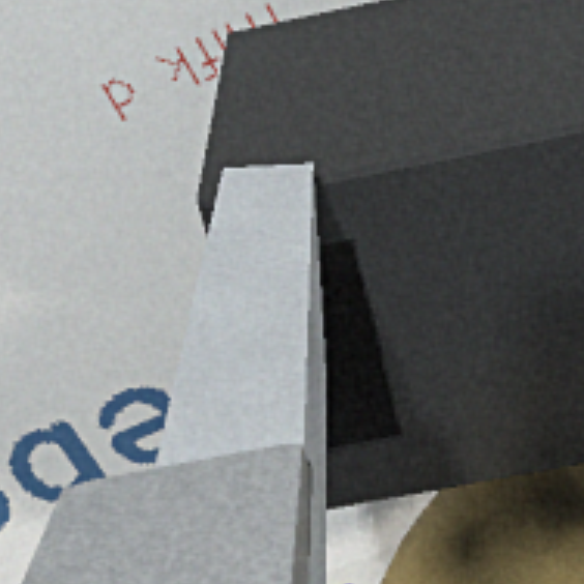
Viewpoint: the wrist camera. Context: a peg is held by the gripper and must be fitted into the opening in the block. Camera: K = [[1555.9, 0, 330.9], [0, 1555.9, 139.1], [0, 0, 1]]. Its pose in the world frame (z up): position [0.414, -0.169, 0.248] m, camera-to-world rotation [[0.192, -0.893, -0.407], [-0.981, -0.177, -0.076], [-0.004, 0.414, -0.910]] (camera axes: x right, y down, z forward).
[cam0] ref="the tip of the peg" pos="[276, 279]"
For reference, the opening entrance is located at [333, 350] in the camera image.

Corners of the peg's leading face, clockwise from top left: [223, 168], [313, 163], [326, 386], [240, 391]
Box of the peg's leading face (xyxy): [223, 163, 326, 391]
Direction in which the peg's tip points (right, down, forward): [0.00, -0.27, 0.96]
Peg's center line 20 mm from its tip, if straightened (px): [270, 361]
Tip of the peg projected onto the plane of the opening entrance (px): [276, 268]

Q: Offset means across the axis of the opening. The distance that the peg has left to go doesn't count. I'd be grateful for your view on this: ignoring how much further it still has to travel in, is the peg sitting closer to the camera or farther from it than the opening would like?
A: closer

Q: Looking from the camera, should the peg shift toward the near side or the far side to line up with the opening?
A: Far side

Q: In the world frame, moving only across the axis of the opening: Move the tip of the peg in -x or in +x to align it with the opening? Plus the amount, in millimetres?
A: 11.3 mm -x

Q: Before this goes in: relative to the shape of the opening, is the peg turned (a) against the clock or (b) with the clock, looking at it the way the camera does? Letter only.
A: b

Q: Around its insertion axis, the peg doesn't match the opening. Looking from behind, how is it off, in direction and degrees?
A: Clockwise by 9.6°

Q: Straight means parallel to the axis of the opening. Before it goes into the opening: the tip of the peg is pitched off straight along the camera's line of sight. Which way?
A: Away from the lens

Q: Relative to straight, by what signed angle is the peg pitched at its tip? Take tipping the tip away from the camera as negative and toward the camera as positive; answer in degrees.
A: -9.0°

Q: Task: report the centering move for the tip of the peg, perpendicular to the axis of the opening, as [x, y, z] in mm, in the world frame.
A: [-11.3, -10.0, 0.0]

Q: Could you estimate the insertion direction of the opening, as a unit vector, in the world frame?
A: [0.00, 0.00, -1.00]
